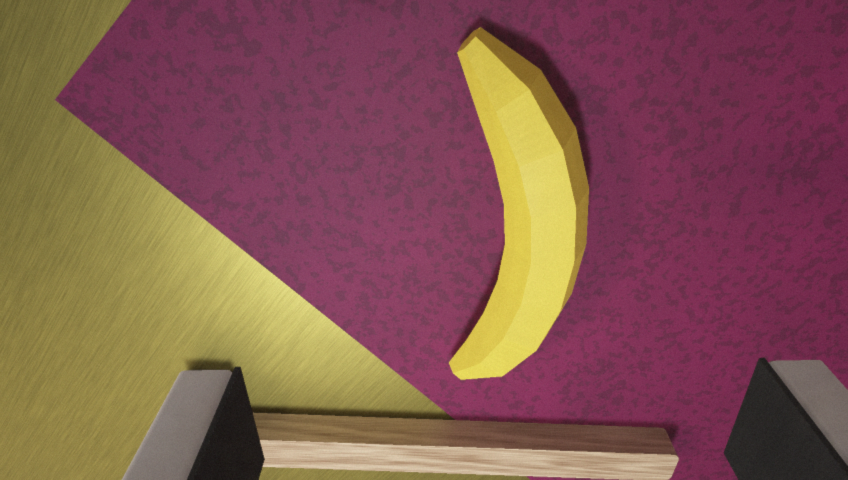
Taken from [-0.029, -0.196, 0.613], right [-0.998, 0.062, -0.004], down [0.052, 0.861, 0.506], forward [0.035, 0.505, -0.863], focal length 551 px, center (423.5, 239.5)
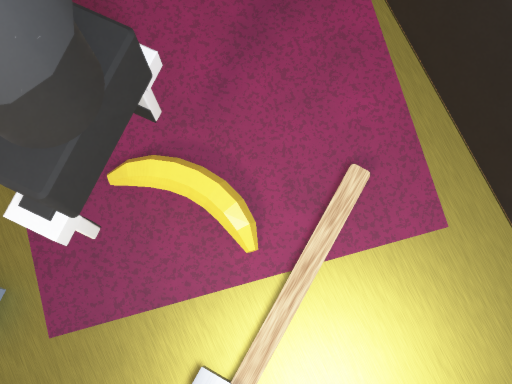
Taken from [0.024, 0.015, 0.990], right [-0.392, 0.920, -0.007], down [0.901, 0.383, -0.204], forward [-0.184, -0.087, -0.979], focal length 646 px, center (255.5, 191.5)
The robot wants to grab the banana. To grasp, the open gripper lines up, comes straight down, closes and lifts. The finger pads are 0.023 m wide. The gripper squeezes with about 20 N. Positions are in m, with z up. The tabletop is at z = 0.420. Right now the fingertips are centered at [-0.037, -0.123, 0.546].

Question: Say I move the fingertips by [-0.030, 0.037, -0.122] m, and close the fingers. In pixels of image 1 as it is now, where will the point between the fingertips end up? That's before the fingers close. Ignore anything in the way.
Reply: [536, 234]

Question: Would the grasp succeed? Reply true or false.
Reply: true
